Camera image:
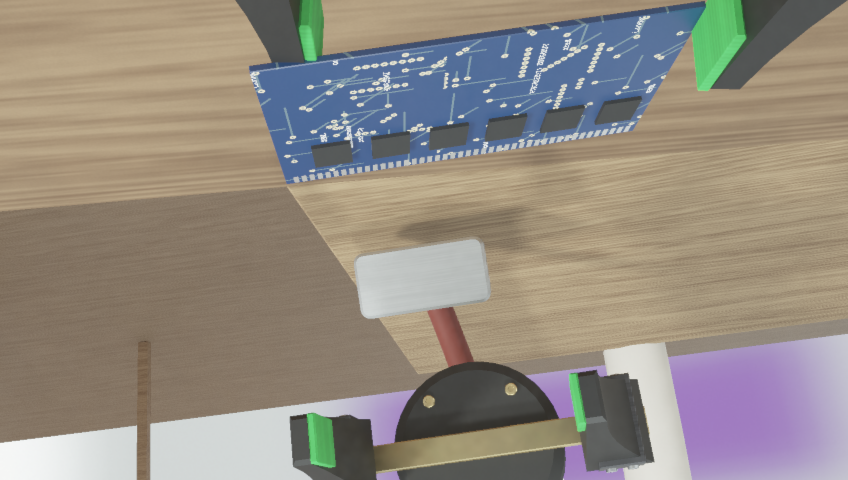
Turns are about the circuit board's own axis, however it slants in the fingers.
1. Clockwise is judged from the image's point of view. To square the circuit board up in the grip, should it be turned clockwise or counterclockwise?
Clockwise
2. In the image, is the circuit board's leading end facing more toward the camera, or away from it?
Away
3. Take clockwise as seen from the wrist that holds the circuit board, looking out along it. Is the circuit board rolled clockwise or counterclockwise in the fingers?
Counterclockwise
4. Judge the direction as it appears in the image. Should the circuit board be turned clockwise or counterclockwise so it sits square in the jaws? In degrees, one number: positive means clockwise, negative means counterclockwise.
10.6
